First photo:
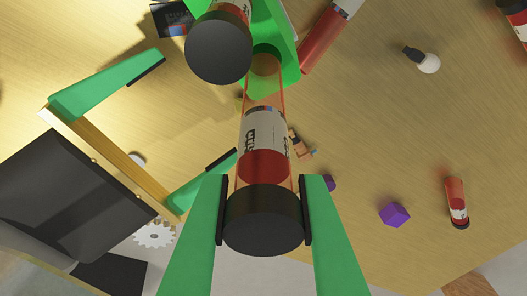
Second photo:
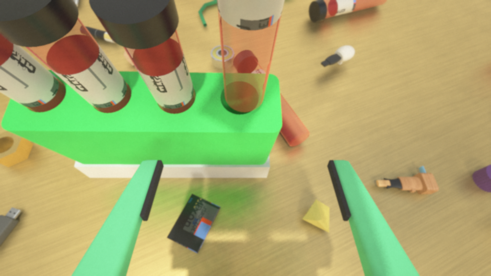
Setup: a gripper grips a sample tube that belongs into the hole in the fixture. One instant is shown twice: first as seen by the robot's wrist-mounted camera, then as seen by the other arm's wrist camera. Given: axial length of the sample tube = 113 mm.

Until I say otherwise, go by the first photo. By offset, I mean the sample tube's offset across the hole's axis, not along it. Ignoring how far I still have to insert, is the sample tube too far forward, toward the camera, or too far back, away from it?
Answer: It's too far back.

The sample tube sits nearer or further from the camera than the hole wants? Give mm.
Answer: Further, 3.0 mm.
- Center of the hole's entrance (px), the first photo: x=264, y=60
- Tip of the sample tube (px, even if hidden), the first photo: x=263, y=68
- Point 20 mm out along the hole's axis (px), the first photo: x=264, y=76
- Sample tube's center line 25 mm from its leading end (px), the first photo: x=263, y=90
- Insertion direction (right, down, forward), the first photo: [0.00, -0.67, 0.75]
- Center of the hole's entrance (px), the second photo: x=239, y=97
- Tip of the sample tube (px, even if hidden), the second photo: x=244, y=95
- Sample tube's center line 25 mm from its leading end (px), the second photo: x=246, y=66
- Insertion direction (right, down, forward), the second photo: [-0.04, 0.36, 0.93]
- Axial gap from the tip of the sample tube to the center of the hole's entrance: 5.1 mm
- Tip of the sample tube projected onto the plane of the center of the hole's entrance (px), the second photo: x=244, y=100
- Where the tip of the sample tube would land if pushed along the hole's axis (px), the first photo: x=263, y=65
